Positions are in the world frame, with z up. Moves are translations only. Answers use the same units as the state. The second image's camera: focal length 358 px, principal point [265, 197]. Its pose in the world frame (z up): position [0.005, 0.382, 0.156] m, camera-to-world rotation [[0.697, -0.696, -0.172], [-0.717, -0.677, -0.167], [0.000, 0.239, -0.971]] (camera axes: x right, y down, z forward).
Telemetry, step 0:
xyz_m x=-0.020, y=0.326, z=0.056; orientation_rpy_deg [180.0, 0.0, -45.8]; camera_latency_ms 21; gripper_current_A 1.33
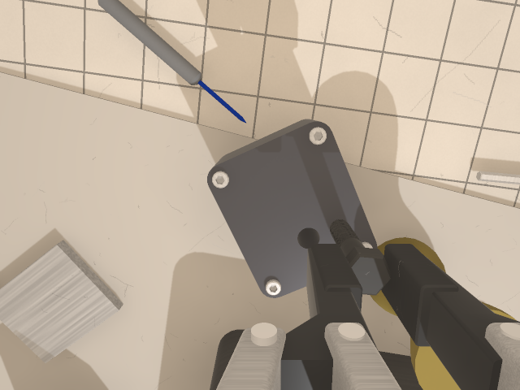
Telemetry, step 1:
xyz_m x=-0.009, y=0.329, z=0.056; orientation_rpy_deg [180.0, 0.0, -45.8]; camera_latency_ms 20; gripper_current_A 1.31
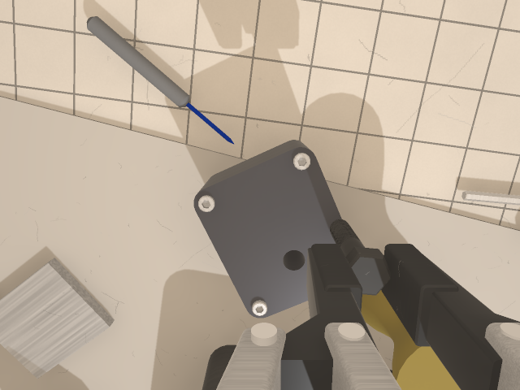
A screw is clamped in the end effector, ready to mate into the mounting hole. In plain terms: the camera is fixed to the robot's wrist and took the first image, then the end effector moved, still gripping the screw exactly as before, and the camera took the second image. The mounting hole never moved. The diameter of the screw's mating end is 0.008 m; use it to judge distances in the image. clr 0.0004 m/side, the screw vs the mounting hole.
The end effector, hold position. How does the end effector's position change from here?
x=0.000, y=0.000, z=0.000
